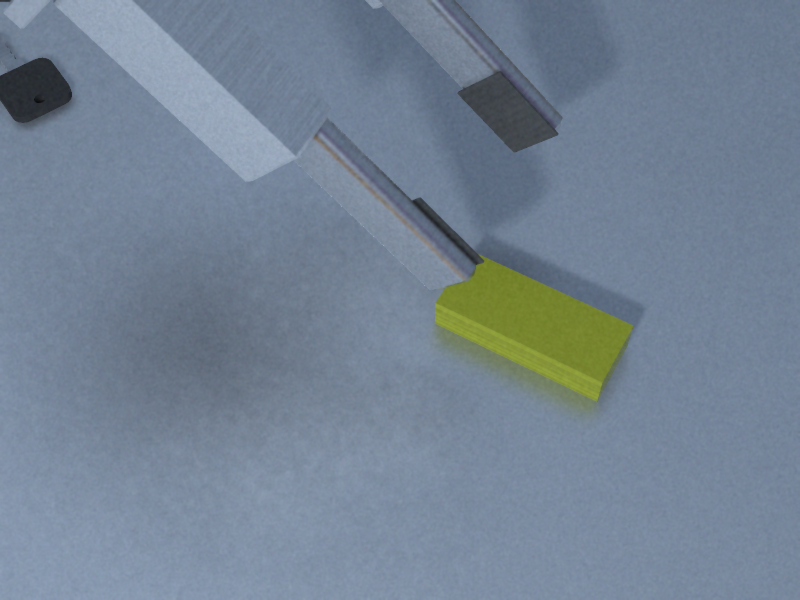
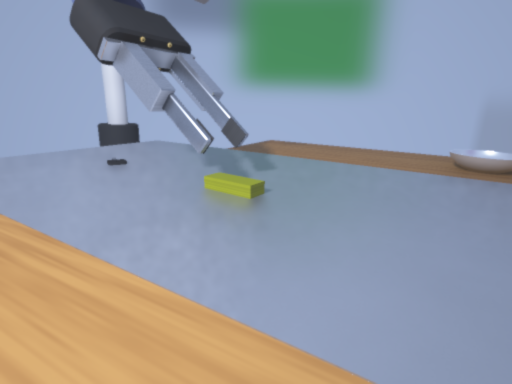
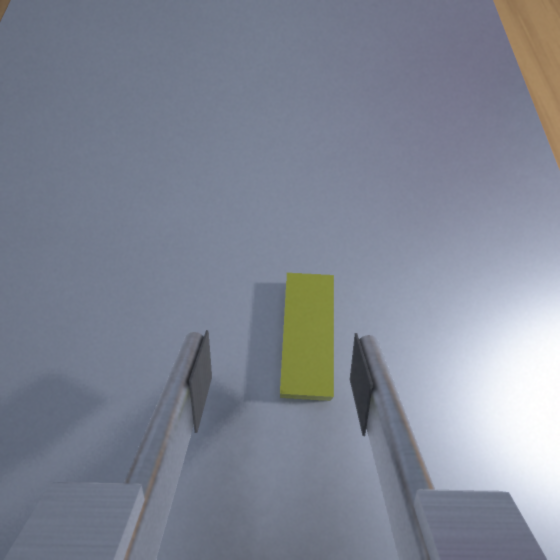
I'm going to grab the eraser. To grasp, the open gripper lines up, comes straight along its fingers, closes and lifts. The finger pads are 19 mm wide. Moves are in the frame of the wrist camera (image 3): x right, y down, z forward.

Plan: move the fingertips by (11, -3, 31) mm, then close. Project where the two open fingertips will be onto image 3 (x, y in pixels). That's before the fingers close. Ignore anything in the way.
(249, 332) and (364, 334)

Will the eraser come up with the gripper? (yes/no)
yes
